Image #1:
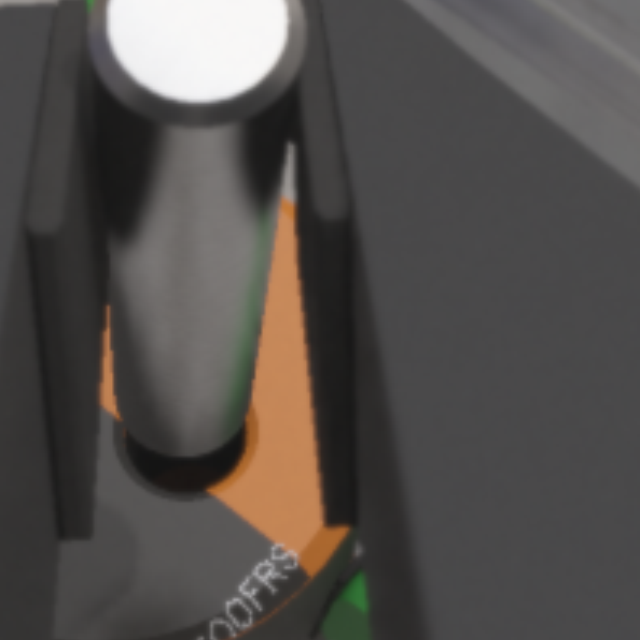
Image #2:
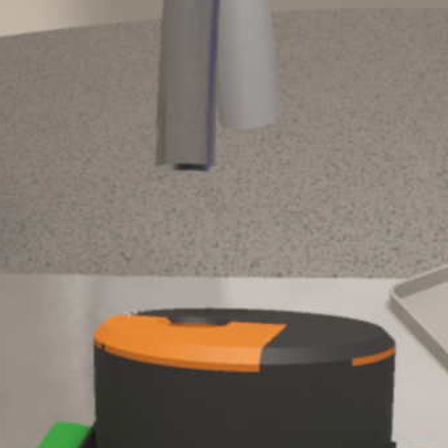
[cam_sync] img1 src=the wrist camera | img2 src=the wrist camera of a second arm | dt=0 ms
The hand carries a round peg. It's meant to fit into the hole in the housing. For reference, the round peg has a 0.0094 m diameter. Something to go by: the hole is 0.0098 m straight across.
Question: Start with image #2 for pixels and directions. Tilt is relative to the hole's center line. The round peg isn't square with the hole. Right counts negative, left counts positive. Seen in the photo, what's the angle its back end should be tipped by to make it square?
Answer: -3°
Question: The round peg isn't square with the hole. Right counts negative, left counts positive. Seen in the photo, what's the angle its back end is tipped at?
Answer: 3°
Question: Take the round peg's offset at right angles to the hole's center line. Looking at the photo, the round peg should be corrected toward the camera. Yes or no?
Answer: Yes
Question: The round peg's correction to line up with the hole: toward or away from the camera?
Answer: Toward
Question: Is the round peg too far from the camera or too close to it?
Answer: Too far from the camera, by 4.1 mm.
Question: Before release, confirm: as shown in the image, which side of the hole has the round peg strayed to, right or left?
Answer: Left
